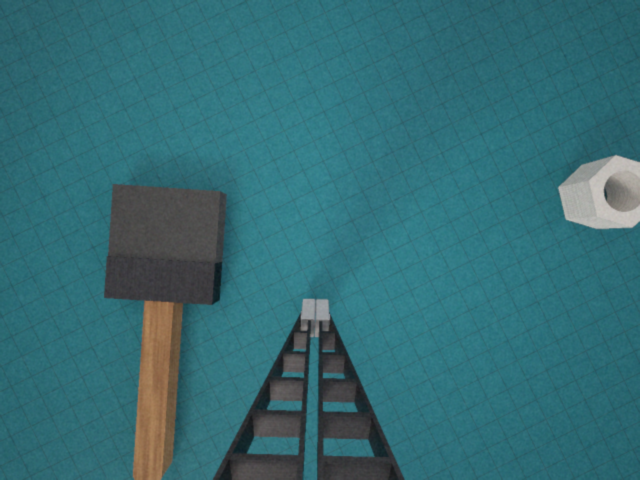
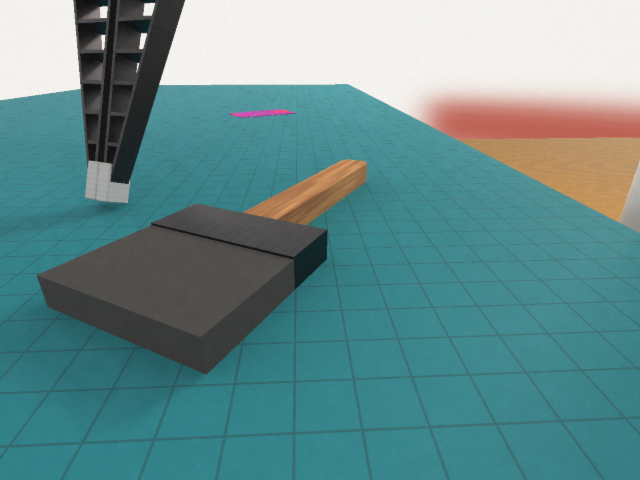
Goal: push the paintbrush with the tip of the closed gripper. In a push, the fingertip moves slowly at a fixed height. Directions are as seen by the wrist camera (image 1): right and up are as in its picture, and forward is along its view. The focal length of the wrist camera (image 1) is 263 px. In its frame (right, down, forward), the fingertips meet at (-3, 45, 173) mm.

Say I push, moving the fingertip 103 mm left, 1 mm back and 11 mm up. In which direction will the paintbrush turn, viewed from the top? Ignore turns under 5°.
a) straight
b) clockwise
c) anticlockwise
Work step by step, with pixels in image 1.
The push goes from (315, 307) to (157, 291).
In image 1, it goes mostly left.
The center of mass is at (164, 293).
The push's line passes through the center of mass.
Pushing left, through the center of mass, slides it with almost no turn.
Answer: a

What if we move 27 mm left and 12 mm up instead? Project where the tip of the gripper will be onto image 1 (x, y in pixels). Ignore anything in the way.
(275, 290)
